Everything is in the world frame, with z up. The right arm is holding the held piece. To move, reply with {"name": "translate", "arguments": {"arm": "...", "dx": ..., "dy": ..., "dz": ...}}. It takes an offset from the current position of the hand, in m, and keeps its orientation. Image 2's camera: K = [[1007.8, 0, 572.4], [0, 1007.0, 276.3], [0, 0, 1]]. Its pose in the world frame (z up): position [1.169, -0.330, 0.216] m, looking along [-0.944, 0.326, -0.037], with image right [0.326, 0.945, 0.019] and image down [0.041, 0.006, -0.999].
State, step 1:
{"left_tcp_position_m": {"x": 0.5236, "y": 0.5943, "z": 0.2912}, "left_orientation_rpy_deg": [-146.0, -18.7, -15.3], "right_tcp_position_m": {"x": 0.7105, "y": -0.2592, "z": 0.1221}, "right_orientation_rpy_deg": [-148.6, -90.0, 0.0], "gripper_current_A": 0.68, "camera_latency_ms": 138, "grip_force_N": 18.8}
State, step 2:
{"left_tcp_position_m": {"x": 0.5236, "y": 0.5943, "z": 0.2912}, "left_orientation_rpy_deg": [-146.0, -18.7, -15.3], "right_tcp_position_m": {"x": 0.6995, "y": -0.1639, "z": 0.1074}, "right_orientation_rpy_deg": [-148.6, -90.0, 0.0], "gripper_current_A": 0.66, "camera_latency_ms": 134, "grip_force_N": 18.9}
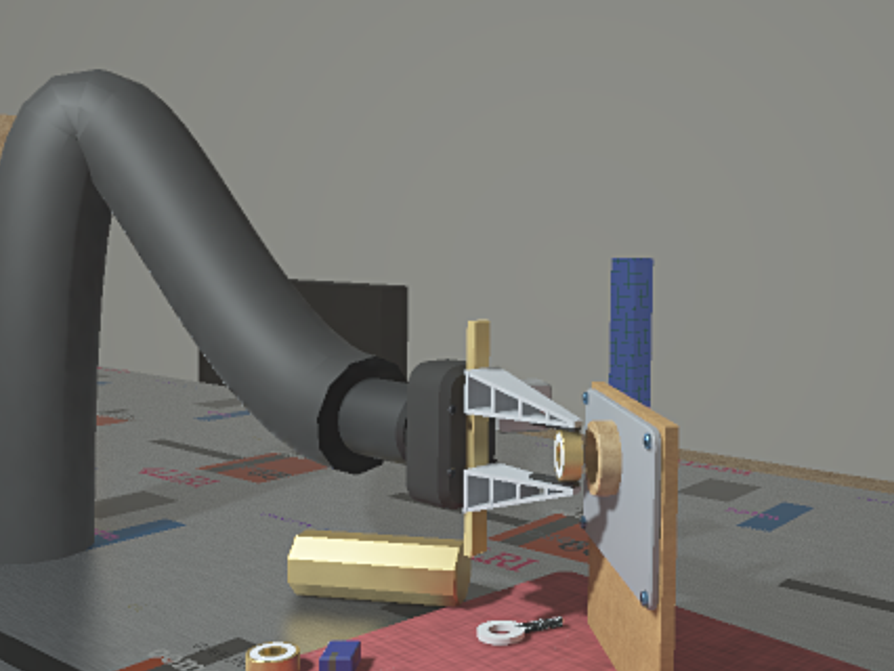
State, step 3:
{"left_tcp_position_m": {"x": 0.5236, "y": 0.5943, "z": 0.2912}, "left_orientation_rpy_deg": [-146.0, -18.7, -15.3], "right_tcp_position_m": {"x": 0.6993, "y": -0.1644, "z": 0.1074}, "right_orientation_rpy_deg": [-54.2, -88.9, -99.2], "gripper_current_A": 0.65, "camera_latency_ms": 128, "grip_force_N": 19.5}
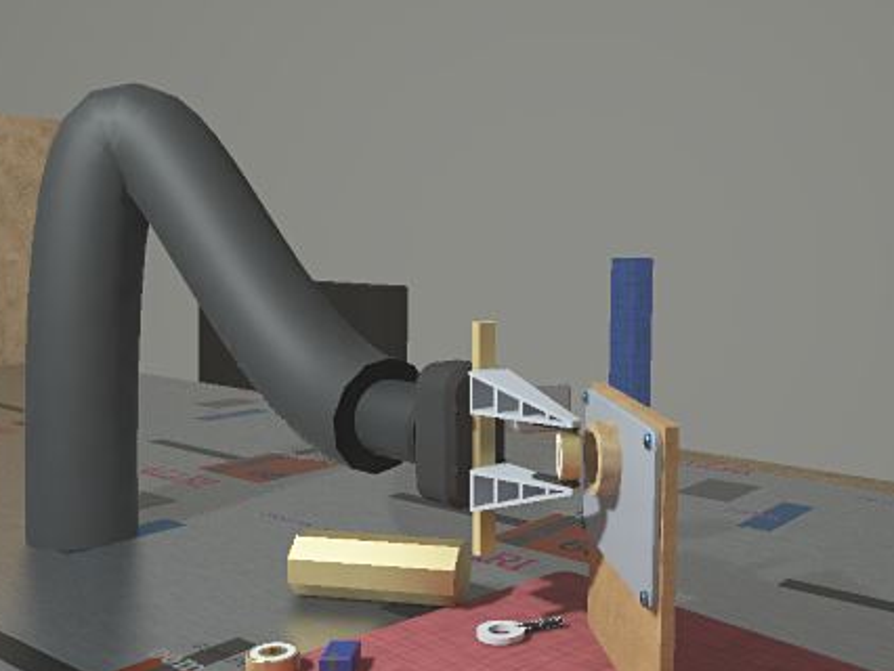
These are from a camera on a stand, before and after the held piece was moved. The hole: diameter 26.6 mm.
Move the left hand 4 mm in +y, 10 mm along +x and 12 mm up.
{"name": "translate", "arguments": {"arm": "left", "dx": 0.0100, "dy": 0.0040, "dz": 0.0120}}
